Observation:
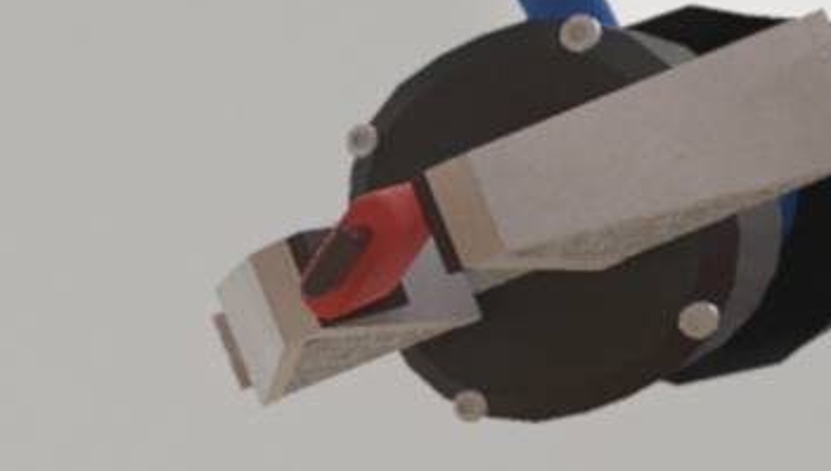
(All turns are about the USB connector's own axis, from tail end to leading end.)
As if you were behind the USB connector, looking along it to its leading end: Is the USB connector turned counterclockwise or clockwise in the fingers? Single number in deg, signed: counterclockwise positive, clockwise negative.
-31.3

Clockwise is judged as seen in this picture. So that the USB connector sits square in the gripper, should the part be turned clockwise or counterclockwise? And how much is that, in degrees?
clockwise, 31.3°
